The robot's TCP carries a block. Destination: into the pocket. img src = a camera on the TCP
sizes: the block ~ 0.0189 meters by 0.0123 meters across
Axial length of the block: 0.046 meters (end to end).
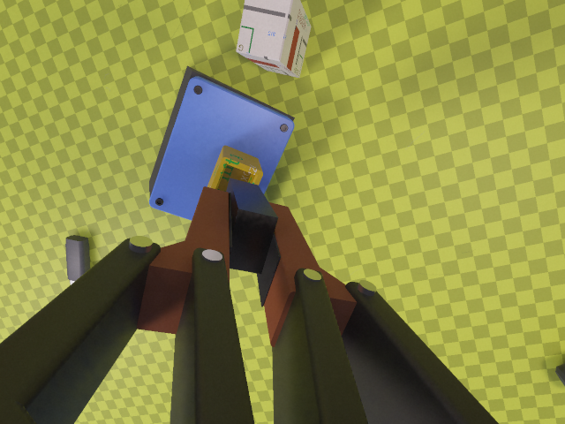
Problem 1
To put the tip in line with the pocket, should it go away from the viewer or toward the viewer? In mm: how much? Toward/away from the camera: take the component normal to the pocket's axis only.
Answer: Away, 3.2 mm

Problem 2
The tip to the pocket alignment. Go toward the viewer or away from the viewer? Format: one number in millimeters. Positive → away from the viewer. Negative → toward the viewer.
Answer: +3.2
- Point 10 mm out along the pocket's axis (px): [233, 196]

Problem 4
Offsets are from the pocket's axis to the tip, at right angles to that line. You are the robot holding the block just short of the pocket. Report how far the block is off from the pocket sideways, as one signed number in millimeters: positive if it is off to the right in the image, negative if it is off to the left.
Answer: +1.8 mm

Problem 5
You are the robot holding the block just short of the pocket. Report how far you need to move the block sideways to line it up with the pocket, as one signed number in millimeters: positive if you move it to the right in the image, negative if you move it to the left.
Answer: -1.8 mm
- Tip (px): [238, 202]
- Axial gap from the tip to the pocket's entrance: 25.4 mm

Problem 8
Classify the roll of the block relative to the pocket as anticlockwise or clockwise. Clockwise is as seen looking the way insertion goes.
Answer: Anticlockwise

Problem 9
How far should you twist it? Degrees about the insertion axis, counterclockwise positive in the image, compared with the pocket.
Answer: -7
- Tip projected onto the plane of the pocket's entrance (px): [236, 183]
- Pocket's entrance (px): [233, 189]

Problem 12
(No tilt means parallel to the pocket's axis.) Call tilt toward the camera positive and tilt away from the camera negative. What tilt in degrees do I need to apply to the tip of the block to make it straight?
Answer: +6°
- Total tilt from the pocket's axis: 7°
